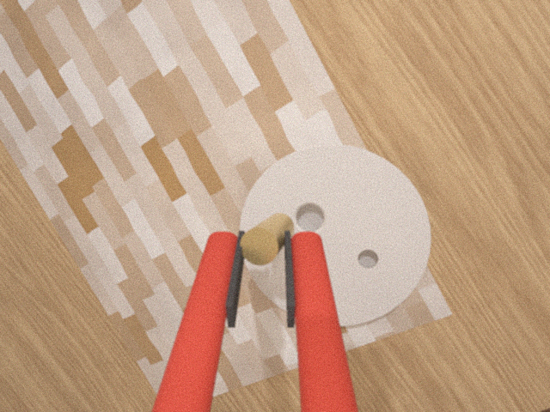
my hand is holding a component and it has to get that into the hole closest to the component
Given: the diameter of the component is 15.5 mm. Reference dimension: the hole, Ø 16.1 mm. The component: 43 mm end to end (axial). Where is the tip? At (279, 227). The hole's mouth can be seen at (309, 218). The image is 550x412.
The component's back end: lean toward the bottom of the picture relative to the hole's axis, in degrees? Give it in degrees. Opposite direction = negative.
-5
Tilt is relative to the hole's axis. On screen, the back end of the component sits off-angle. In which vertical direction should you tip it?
Down
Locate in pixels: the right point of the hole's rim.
(323, 219)
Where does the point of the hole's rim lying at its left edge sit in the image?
(295, 217)
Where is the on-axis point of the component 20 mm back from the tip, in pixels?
(271, 235)
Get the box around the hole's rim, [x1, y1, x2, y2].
[295, 204, 323, 232]
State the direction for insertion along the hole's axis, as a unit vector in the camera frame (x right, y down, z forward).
[0.22, -0.20, 0.95]
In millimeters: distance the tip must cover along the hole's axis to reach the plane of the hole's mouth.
17.9 mm
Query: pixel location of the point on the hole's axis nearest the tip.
(305, 226)
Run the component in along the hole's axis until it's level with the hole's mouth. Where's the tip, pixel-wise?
(286, 219)
